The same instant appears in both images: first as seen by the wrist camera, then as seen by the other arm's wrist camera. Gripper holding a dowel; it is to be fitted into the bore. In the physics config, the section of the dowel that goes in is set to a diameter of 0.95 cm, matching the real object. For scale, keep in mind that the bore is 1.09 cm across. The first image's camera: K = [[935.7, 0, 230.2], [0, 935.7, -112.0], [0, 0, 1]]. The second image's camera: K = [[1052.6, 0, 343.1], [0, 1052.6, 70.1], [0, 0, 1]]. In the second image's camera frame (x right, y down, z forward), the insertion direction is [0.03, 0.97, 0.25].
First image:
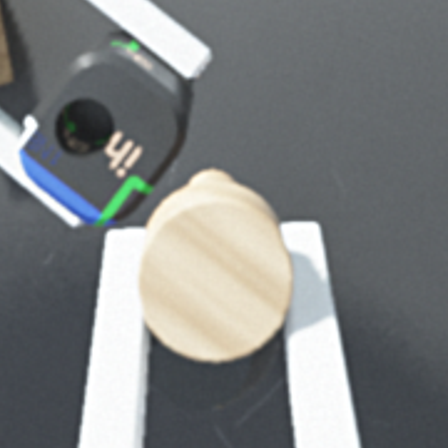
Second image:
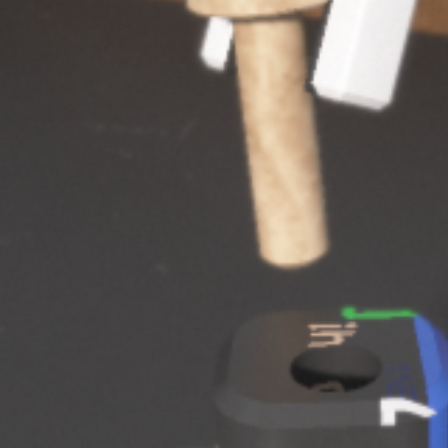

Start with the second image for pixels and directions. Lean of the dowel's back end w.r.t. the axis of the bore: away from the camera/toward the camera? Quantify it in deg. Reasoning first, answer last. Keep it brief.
If it were straight, the dowel would be seen about 66° from end-on
It's seen about 64° from end-on
Its back end leans 66 - 64 = 2° toward the camera, so its tip points away from the camera
=> toward, 2°

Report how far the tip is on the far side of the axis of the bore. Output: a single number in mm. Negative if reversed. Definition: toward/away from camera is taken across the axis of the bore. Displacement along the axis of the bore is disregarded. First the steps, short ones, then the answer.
The second image: tip at x=295, y=255, bore at x=336, y=367
The first image: tip at x=212, y=197, bore at x=84, y=128
Let g be the gap along the axis, d the offset away from the second image's camera, and s the offset to the right in the second image
s ≈ -4.6 mm
In the second image it looks 15.1 mm out along the axis: 0.87 g + 0.5 d + 0.01 s = 15.1
In the first image it looks 25.4 mm across the axis (right is positive): 1.0 d - 0.04 s = 25.4
Solving: g = 2.9 mm, d = 25.2 mm
=> 25.2
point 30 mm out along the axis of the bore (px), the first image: x=53, y=173
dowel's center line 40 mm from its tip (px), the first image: x=214, y=263
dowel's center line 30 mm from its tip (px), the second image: x=271, y=48
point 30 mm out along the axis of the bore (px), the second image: x=327, y=121
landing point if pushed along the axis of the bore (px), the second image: x=296, y=275
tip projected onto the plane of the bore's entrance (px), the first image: x=213, y=192
